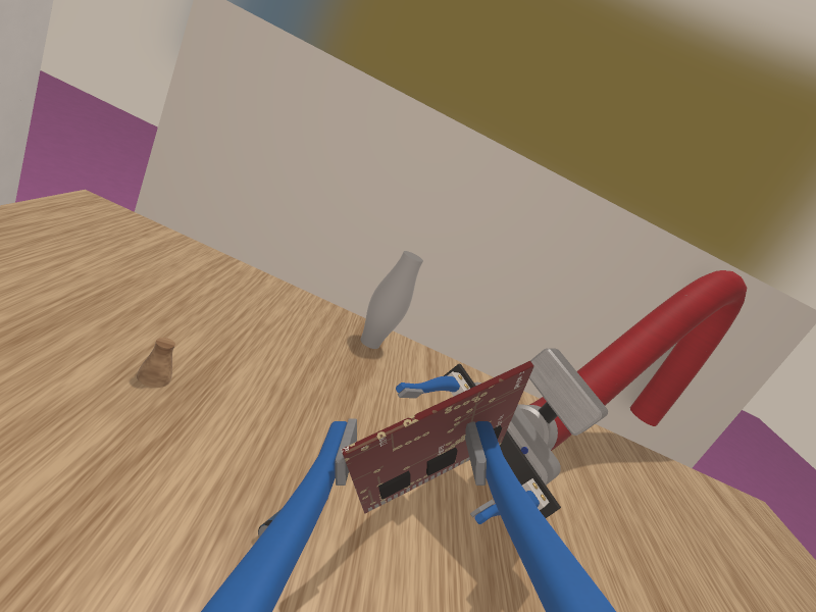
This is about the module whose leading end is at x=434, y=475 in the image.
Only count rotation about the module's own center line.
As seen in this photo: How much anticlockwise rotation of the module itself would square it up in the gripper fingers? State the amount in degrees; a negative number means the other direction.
-26.2
